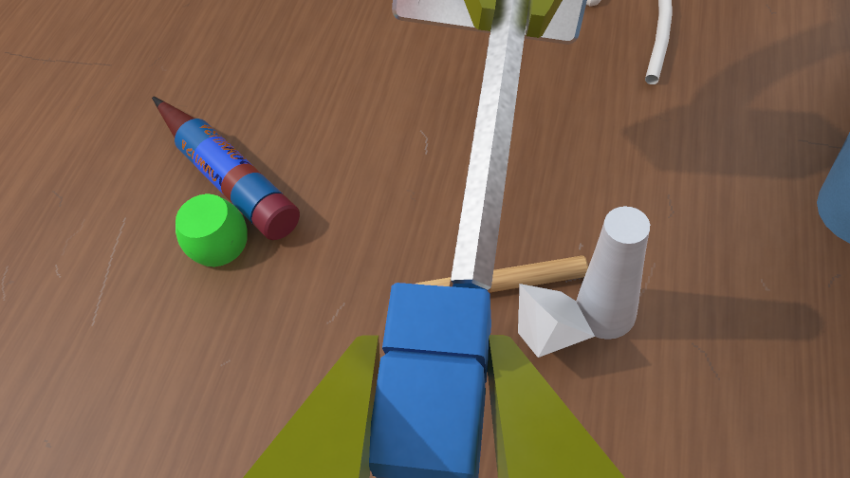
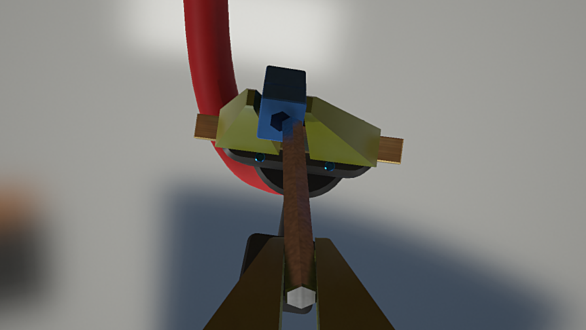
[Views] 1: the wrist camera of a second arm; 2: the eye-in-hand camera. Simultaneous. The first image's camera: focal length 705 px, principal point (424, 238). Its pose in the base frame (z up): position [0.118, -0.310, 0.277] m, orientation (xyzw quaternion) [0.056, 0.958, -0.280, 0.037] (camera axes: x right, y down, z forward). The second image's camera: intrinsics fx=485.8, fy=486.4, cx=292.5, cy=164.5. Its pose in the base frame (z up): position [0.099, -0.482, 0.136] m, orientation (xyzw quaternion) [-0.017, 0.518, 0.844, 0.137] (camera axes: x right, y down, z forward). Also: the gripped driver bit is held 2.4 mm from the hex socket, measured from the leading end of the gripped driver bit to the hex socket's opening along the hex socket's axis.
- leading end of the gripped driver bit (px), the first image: (469, 290)
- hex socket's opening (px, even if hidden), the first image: (444, 303)
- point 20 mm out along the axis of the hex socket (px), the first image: (458, 178)
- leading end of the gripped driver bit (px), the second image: (292, 125)
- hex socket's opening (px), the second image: (280, 121)
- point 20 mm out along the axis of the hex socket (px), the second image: (278, 160)
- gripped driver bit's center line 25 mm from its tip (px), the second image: (294, 175)
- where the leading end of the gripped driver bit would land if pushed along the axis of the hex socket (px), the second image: (292, 121)
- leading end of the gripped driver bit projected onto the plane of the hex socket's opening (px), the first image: (467, 306)
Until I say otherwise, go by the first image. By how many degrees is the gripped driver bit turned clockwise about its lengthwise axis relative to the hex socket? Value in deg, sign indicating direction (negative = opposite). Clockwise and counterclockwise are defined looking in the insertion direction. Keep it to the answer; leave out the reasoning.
-9.1
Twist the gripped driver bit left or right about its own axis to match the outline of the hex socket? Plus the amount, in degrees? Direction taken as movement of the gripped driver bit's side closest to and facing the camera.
9.1 deg left
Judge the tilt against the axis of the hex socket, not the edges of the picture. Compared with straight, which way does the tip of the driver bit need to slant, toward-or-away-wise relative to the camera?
Away from the camera
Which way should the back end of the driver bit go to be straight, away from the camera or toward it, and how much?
Toward the camera, 1.5 degrees.
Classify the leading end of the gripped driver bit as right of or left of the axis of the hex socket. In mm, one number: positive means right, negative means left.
3.3
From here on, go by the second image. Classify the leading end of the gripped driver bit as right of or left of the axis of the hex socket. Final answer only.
right
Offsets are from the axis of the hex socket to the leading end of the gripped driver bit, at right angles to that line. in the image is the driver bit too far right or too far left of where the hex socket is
too far right
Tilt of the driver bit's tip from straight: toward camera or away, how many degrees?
Away, 1.5°
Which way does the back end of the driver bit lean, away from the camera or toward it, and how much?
Toward the camera, 1.5 degrees.
